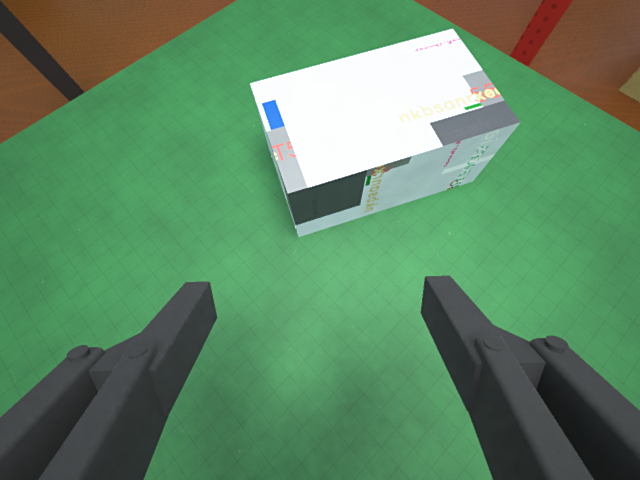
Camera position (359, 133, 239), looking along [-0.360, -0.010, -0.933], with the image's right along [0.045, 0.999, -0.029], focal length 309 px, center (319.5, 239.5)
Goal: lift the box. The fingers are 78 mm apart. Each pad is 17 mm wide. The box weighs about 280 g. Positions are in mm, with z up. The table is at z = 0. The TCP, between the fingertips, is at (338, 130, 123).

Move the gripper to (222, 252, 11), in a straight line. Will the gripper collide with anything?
Yes

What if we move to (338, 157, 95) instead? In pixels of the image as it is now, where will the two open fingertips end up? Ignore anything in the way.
(292, 308) and (464, 304)

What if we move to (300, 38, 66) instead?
(98, 261) and (228, 258)

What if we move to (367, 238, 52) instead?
(448, 366) and (591, 363)

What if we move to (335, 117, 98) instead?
(205, 305) and (376, 301)
